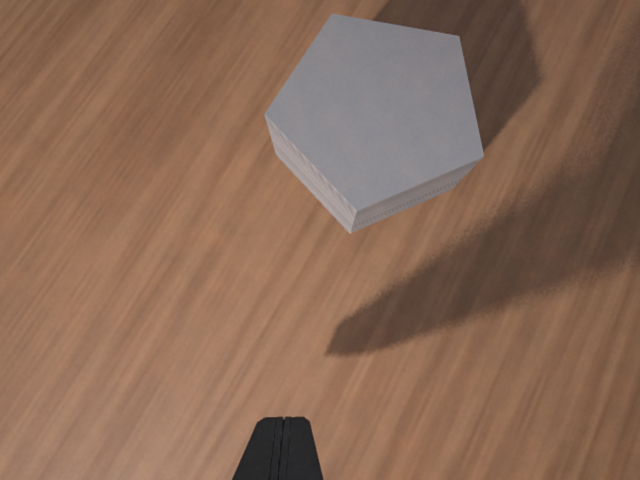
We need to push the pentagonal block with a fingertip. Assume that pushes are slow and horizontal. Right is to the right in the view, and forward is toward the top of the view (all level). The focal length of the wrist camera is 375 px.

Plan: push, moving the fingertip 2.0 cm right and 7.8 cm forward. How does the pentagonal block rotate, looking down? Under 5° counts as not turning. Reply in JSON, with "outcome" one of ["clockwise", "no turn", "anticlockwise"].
{"outcome": "no turn"}
